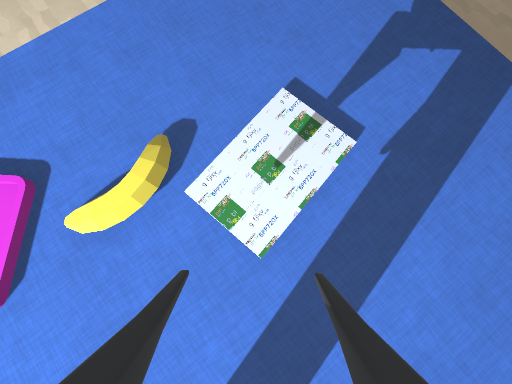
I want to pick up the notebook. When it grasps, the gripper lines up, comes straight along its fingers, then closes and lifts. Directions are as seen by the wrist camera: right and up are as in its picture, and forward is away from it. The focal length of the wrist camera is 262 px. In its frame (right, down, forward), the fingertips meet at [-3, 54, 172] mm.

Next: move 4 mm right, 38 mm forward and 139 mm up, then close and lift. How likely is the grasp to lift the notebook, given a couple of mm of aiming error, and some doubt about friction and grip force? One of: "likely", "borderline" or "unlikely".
unlikely

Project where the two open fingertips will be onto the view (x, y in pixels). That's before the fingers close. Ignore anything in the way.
[206, 84] and [309, 87]

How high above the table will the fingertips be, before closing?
62 mm
